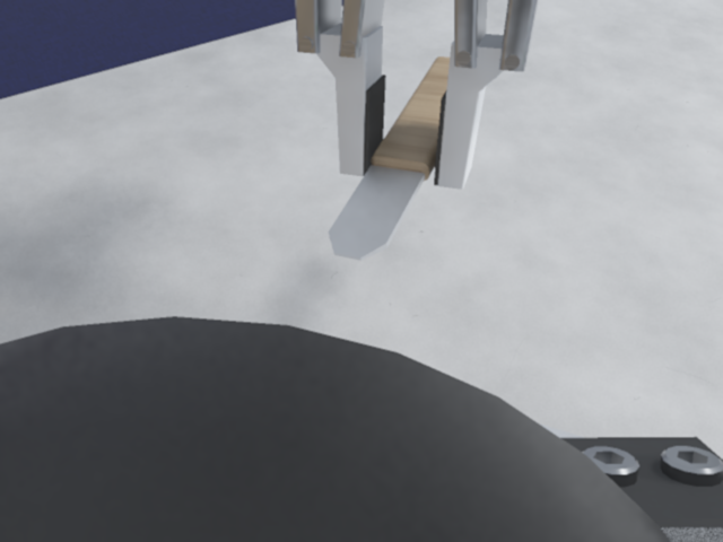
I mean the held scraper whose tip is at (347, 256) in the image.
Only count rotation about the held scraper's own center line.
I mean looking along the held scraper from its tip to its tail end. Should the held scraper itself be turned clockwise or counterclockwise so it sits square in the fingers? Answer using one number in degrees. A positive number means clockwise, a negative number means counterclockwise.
4
